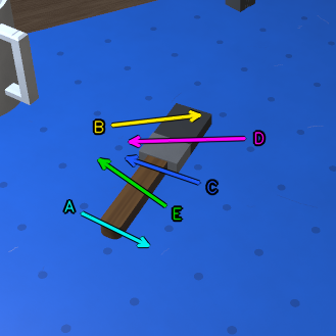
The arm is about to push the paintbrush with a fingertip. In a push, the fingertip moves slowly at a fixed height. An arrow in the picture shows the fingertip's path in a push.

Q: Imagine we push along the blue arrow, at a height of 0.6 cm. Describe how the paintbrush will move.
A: It slides, and turns clockwise by about 30° (seen from above).
